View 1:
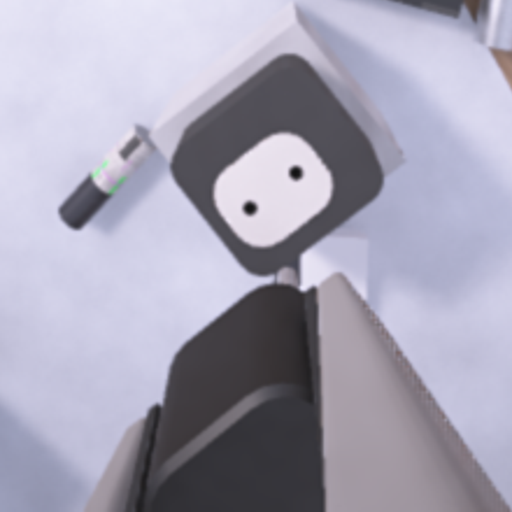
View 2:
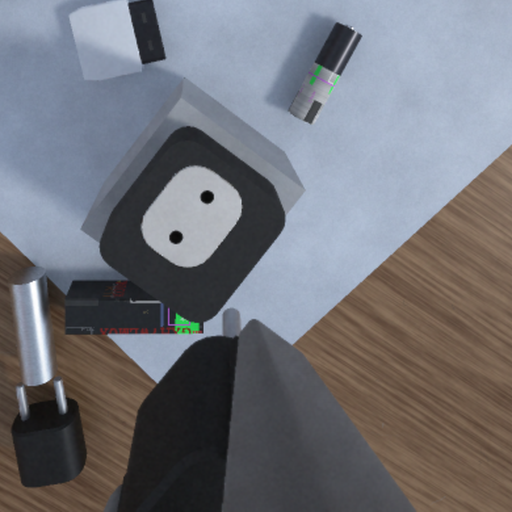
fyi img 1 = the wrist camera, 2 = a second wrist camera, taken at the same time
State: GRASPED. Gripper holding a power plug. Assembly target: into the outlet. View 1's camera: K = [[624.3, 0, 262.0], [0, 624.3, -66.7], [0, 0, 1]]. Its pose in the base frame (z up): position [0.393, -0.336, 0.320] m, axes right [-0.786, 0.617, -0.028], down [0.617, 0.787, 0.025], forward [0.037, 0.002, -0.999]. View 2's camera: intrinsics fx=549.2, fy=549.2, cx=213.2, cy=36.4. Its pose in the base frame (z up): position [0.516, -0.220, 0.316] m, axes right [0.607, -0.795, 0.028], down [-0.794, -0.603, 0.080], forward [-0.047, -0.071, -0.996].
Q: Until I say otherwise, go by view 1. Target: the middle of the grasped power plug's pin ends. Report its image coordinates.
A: [252, 304]

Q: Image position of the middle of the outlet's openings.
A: [273, 190]

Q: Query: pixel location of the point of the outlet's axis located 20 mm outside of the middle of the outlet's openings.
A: [272, 220]

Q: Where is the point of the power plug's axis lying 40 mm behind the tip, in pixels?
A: [253, 455]

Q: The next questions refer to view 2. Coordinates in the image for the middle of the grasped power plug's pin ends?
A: [207, 343]

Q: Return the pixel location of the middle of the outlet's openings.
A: [191, 217]

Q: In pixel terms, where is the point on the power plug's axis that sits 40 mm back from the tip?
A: [203, 499]

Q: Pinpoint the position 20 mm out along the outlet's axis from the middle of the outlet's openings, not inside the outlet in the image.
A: [190, 241]

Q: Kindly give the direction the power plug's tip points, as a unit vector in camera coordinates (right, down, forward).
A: [0.01, -0.13, 0.99]

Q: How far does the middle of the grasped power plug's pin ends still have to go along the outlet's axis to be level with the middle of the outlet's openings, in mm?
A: 67.4 mm

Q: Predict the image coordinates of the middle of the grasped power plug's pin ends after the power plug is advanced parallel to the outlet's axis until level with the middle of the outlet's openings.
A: [204, 226]

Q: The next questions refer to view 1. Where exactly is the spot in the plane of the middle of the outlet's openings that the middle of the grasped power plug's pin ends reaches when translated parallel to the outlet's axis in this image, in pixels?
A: [261, 176]

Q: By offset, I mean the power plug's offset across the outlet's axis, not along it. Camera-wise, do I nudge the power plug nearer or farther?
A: farther

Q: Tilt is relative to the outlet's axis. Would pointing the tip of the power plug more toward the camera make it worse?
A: No

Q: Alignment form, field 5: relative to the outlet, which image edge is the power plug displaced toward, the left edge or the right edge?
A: Left edge

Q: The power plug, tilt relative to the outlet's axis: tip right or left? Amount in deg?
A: left, 3°

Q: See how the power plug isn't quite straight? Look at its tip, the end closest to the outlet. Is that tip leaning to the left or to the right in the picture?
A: Left

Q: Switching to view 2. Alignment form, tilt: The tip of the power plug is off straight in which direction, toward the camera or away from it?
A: The tip is off straight by 3° toward the camera.

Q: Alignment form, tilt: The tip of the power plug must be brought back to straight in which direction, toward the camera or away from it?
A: The tip must be brought back 3° away from the camera.
